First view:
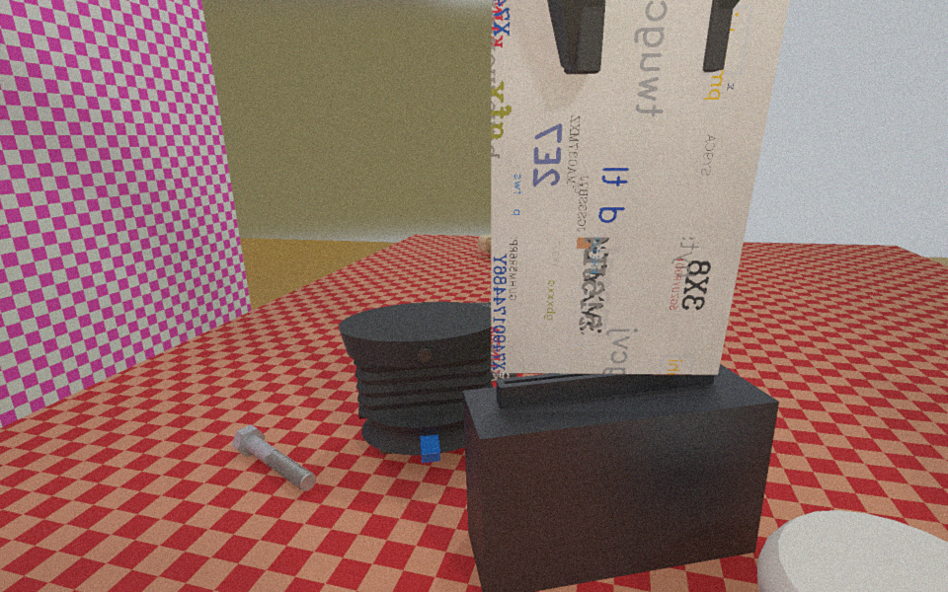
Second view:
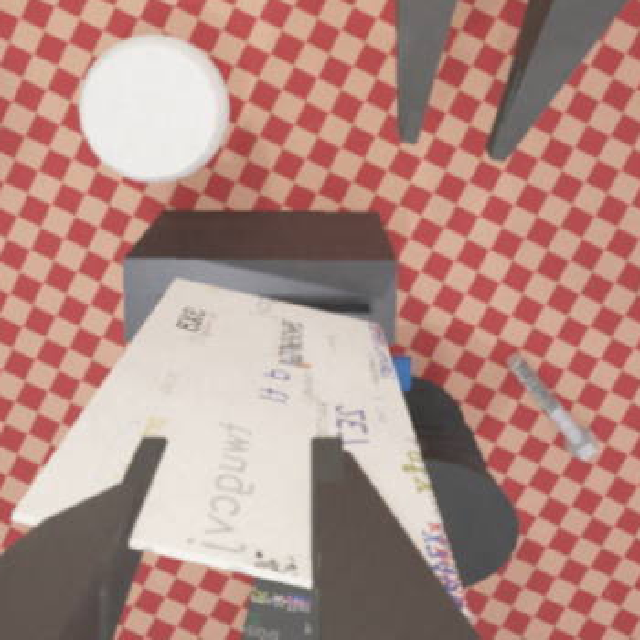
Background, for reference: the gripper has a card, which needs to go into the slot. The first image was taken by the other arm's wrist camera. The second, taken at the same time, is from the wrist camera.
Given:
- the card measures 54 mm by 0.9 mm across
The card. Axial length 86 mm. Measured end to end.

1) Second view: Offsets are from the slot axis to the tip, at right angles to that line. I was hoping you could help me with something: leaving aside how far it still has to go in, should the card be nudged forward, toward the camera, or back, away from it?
back
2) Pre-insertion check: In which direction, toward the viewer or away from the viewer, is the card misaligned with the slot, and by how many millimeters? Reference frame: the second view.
Toward the viewer, 7 mm
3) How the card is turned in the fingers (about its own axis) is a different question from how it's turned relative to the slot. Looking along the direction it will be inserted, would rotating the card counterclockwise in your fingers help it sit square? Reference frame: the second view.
Yes
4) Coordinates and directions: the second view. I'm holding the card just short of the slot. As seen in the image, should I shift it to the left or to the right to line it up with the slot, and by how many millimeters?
To the left, 3 mm
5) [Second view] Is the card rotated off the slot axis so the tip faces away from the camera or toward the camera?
away
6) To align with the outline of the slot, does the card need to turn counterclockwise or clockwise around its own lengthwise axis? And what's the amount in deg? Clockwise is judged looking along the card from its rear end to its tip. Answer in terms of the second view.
counterclockwise, 12°
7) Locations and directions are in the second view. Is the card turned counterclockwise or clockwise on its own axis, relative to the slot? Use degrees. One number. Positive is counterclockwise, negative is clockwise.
-12
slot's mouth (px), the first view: [608, 371]
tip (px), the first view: [603, 373]
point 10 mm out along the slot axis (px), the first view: [610, 335]
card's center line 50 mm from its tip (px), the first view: [623, 160]
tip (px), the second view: [277, 302]
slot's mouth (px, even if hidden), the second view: [261, 321]
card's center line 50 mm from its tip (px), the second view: [263, 404]
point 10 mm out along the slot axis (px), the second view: [258, 340]
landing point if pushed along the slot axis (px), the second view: [278, 297]
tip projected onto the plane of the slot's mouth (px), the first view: [602, 384]
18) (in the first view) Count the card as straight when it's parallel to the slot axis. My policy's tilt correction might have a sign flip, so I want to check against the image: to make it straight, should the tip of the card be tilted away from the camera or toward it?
The tip should be tilted toward the camera.
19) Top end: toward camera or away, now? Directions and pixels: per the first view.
toward
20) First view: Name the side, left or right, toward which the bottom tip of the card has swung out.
left
